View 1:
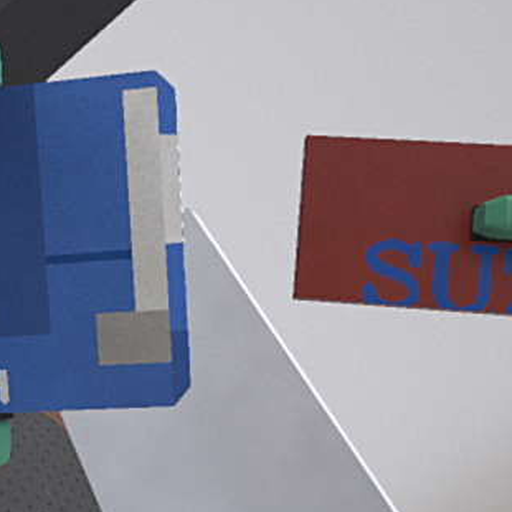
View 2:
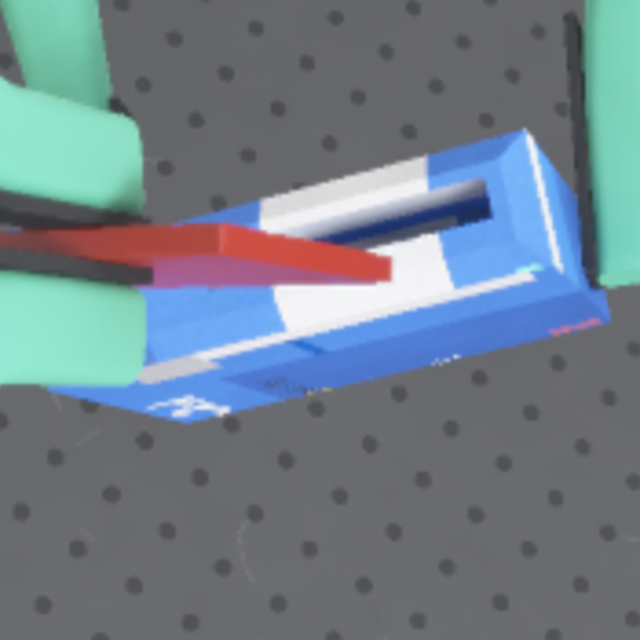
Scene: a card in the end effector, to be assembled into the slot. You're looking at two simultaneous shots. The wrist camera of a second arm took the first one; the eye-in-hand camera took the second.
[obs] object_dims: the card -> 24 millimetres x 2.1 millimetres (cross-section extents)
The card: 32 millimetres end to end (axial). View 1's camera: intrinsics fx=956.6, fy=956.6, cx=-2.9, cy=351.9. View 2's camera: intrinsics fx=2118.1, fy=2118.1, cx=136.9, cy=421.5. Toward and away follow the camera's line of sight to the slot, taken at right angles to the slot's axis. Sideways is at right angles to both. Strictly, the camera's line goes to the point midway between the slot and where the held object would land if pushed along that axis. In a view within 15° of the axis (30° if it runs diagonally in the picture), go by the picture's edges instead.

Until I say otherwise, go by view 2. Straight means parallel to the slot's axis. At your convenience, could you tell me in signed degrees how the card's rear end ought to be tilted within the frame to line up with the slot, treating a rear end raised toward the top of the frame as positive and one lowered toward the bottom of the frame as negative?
+7.3°
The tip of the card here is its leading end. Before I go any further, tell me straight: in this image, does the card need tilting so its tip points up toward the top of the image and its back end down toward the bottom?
No
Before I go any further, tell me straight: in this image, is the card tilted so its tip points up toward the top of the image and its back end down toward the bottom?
Yes
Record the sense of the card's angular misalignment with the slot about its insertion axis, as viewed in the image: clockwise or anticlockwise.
clockwise
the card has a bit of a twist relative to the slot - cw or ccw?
cw
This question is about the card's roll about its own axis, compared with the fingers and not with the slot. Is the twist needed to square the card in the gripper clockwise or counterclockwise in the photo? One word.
counterclockwise
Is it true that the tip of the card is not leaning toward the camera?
No
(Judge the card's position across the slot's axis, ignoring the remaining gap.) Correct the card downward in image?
No
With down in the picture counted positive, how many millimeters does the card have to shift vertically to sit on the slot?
-7 mm
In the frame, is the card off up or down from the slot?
down
